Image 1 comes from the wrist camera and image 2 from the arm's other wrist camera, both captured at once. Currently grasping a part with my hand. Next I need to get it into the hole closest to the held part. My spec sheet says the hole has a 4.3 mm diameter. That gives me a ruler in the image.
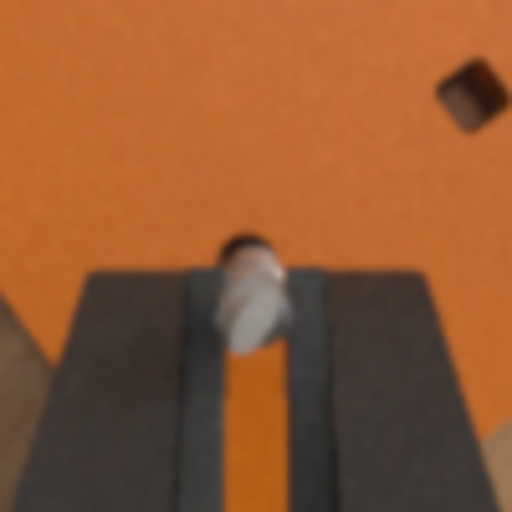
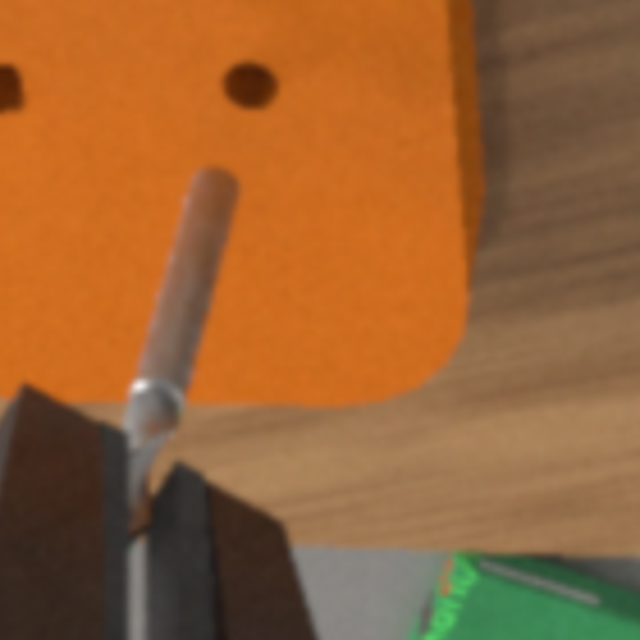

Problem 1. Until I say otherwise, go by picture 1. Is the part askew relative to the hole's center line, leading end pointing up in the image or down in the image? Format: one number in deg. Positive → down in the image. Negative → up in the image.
-1
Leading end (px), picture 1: (254, 273)
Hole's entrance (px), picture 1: (246, 263)
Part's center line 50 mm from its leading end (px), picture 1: (254, 317)
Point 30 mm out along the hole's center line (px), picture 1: (245, 277)
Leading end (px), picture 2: (216, 184)
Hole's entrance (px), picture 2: (250, 86)
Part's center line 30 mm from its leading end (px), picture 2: (140, 463)
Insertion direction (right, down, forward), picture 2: [0.19, -0.63, 0.76]
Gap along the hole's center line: 13.3 mm
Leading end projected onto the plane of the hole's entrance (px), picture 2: (245, 79)
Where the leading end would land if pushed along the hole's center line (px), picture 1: (254, 267)
